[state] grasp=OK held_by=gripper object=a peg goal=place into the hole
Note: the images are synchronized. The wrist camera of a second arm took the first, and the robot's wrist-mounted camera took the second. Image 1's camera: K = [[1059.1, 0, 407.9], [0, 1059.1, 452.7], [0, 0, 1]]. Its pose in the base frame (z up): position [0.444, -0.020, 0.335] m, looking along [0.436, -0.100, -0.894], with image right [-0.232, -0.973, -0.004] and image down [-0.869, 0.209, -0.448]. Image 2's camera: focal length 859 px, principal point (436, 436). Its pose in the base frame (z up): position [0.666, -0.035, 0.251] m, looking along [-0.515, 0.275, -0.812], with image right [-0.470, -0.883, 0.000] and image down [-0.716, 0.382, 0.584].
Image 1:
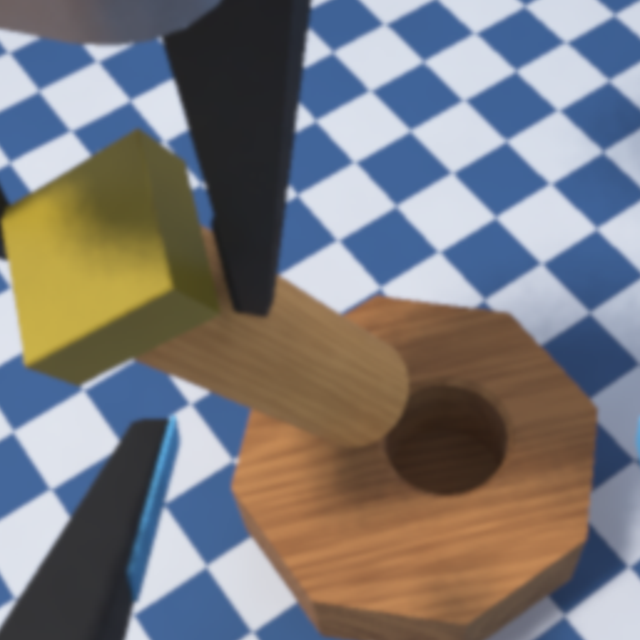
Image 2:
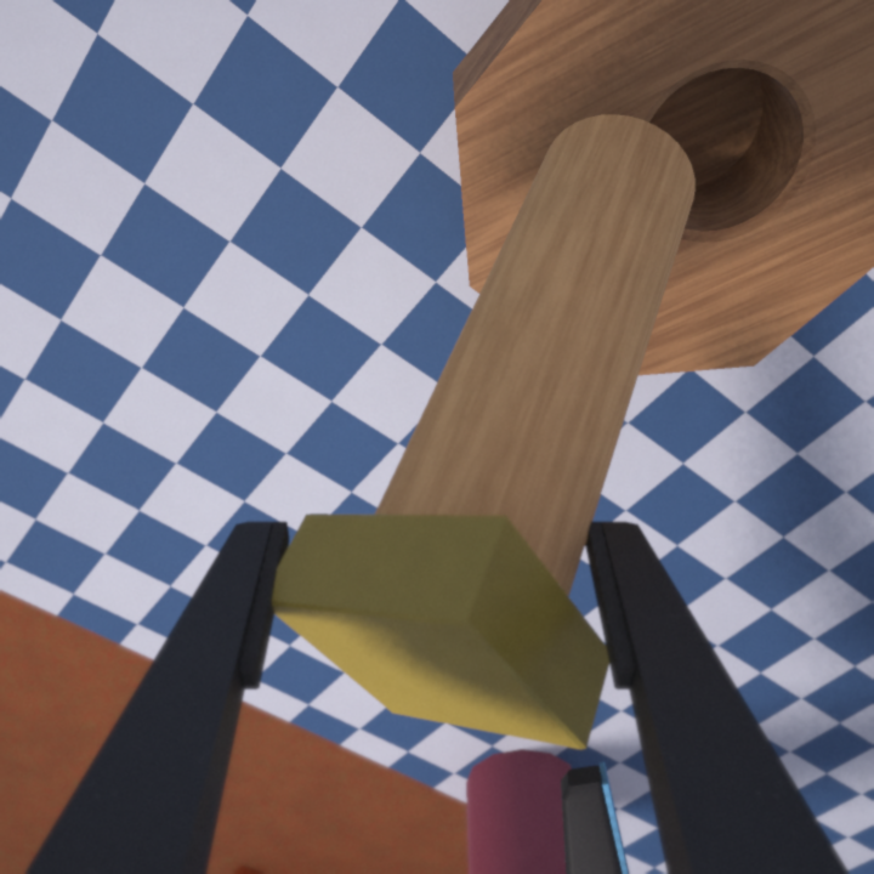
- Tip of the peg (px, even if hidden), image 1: (360, 393)
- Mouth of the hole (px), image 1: (446, 435)
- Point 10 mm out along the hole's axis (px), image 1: (447, 419)
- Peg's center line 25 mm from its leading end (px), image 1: (316, 370)
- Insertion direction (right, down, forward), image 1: [0.00, 0.45, 0.89]
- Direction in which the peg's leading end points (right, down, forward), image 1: [0.43, 0.19, 0.88]
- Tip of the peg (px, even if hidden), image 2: (619, 177)
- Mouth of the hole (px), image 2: (722, 156)
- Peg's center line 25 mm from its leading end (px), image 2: (588, 256)
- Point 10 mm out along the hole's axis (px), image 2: (735, 171)
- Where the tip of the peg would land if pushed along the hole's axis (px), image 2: (608, 156)
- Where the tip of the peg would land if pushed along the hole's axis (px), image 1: (362, 416)
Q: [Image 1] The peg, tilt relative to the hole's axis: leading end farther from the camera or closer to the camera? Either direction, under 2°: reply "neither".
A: Farther
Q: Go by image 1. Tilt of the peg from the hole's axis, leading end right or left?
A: Right
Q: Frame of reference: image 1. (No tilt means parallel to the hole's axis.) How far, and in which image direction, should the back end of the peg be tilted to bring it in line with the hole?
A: 25° to the right
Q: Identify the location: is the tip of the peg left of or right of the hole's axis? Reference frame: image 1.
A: Left
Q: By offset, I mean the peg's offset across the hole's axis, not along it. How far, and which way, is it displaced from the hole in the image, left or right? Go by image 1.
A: 24 mm left
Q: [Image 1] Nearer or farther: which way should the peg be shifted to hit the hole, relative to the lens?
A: Nearer
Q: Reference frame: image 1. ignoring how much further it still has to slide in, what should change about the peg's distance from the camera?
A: make it closer
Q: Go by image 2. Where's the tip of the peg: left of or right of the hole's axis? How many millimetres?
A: 25 mm left
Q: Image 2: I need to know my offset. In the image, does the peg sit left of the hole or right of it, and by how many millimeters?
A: Left of it, 25 mm
